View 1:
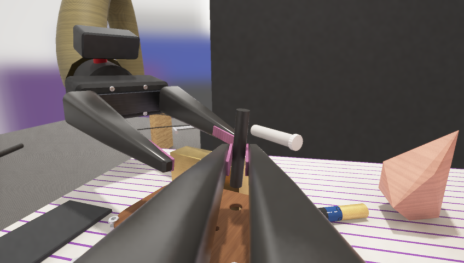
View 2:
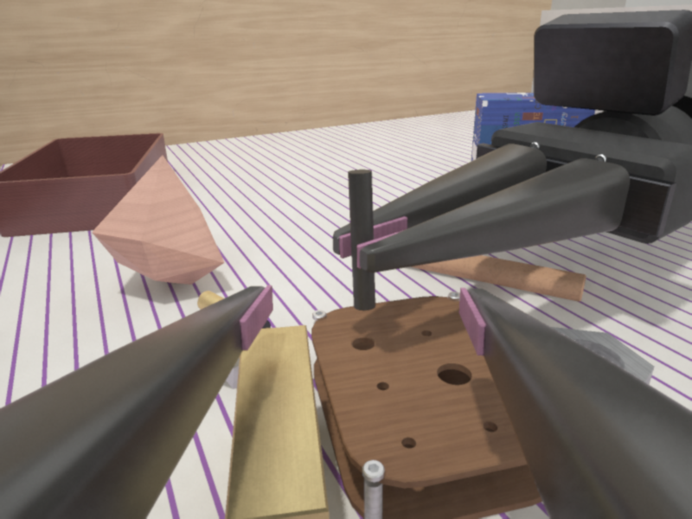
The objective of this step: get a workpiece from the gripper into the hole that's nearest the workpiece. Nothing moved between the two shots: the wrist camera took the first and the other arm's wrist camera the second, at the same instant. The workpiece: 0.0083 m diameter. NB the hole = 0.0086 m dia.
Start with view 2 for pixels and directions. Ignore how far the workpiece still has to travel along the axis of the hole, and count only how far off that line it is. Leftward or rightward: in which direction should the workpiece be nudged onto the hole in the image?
Leftward
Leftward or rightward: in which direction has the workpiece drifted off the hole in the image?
Rightward
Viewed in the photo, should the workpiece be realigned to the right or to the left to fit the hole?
Left
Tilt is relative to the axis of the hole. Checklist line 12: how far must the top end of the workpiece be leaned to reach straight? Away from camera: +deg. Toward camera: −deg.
-6°
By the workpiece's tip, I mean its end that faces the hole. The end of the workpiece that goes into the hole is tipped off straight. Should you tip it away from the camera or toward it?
away
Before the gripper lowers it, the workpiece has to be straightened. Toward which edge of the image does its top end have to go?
Right
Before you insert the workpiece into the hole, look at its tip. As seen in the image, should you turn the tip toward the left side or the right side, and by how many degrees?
The left side, 2 degrees
